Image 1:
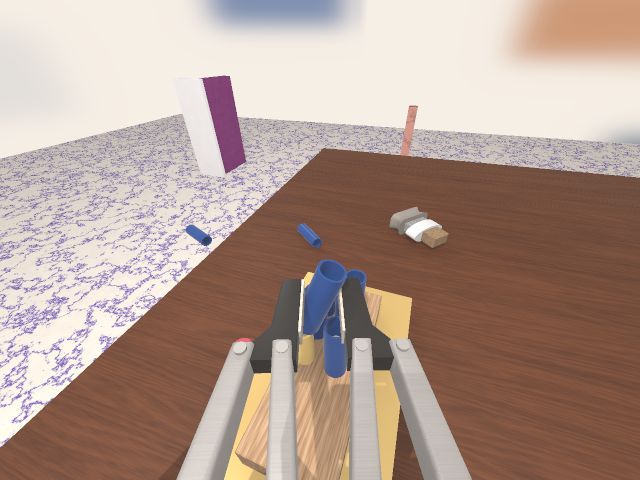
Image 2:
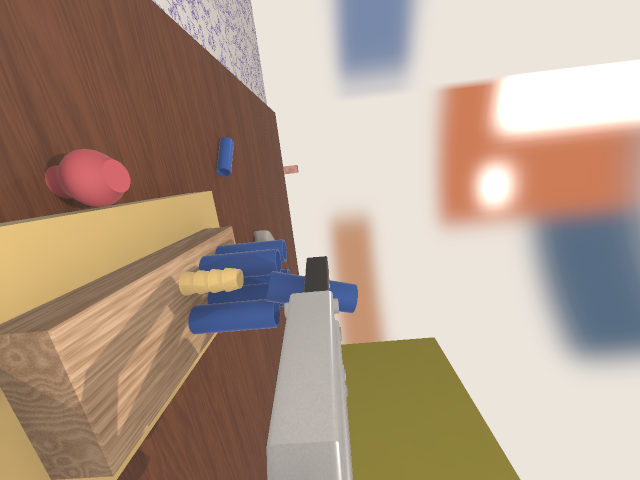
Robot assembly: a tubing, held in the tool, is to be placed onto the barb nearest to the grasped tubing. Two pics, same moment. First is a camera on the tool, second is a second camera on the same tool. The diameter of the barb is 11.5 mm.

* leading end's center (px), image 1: (306,323)
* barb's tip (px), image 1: (303,332)
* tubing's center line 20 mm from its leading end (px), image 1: (318,300)
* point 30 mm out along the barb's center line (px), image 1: (300,297)
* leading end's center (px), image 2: (269,285)
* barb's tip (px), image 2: (240,278)
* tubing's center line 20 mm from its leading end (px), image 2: (311,292)
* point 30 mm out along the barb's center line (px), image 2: (302,272)
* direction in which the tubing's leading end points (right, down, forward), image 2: [-0.97, -0.17, -0.14]
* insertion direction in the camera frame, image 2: [-0.99, 0.10, 0.04]
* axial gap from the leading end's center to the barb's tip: 14.0 mm
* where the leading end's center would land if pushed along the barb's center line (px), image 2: (239,288)
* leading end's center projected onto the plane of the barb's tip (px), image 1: (308,338)
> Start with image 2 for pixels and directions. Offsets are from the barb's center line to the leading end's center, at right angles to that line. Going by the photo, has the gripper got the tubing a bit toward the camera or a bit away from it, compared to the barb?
A bit toward the camera, 1.1 mm.
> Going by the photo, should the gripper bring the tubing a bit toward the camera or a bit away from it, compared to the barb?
A bit away from the camera, 1.1 mm.
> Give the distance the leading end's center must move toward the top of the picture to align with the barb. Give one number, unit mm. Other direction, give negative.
4.7
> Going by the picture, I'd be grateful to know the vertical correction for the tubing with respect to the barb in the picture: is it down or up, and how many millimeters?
Up, 4.7 mm
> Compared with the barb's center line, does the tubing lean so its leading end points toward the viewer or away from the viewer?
toward
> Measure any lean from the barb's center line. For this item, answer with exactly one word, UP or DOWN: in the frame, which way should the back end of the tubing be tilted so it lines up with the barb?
UP
